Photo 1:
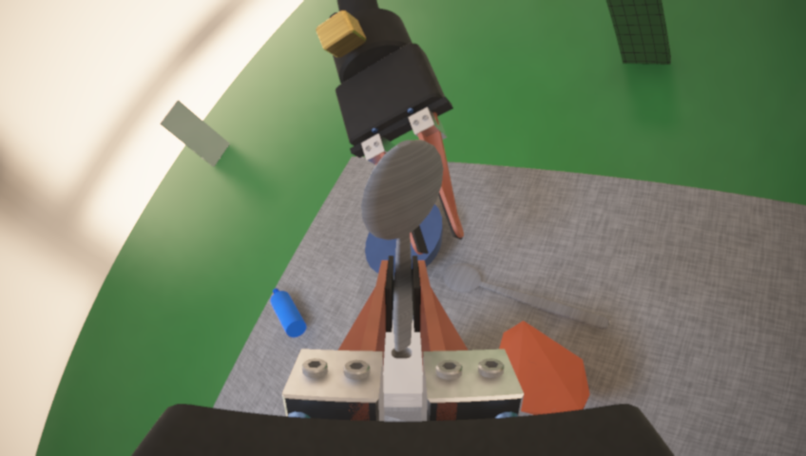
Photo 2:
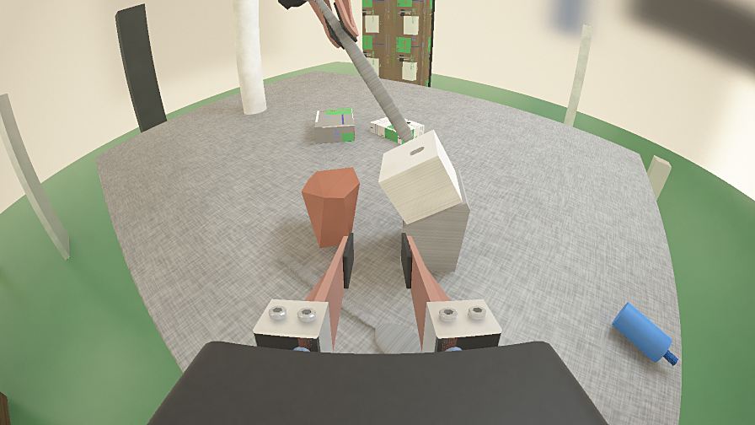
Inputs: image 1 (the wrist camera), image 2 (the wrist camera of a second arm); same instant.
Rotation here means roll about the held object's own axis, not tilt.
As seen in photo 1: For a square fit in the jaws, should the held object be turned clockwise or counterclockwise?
clockwise
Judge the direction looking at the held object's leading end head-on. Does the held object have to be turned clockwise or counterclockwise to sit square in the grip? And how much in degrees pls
counterclockwise, 31 degrees
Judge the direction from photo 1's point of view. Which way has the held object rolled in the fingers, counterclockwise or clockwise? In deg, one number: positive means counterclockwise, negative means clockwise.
31
